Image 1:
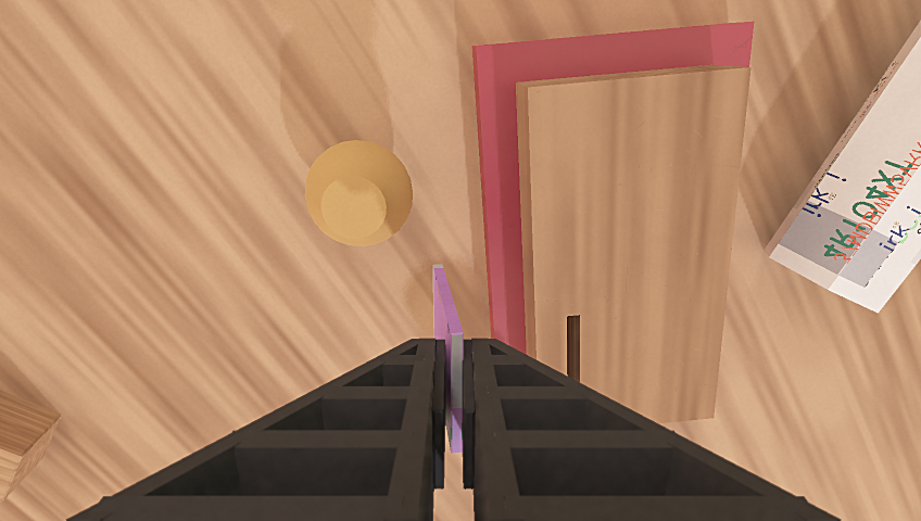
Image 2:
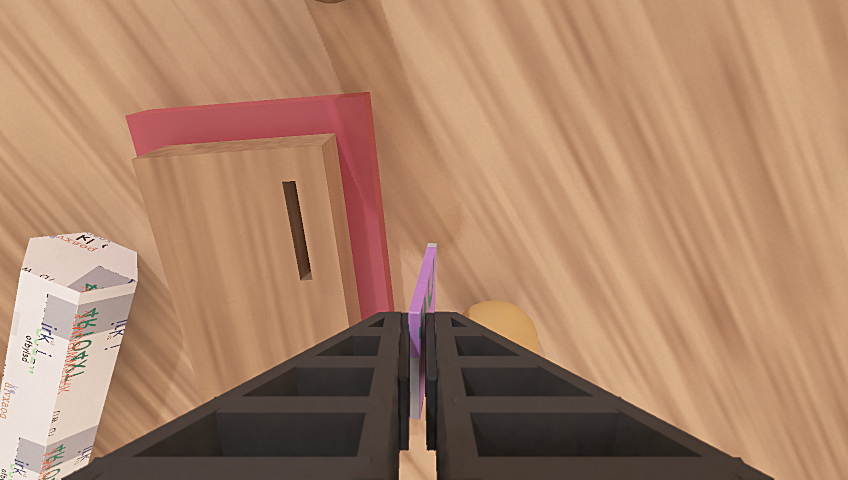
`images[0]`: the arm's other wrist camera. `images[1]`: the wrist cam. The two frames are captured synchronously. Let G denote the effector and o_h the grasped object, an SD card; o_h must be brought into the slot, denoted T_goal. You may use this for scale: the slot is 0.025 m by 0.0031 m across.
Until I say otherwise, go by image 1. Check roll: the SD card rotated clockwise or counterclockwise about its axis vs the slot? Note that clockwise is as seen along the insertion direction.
clockwise
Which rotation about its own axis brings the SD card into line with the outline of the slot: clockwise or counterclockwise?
counterclockwise
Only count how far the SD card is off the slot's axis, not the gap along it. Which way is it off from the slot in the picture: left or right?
Left
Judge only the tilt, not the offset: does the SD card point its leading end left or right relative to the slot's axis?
left
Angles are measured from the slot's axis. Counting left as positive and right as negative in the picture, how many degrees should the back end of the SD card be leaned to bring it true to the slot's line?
4°
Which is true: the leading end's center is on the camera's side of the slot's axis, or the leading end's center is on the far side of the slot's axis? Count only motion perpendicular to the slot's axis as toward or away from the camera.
camera's side
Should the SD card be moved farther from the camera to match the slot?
Yes
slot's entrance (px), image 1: [573, 362]
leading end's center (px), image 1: [438, 314]
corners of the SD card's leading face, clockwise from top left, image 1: [432, 264], [442, 263], [443, 360], [434, 361]
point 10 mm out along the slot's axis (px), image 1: [585, 387]
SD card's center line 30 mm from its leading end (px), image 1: [455, 389]
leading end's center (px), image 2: [432, 288]
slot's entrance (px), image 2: [297, 232]
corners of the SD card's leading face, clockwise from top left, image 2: [428, 242], [437, 243], [435, 331], [427, 330]
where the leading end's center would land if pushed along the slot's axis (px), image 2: [432, 287]
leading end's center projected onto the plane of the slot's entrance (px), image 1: [437, 313]
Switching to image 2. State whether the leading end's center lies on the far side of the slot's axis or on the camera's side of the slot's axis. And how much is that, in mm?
far side, 2.3 mm
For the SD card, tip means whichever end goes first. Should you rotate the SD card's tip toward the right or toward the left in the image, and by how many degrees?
Toward the left, 4°
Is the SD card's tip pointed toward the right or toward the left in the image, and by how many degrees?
Toward the right, 4°
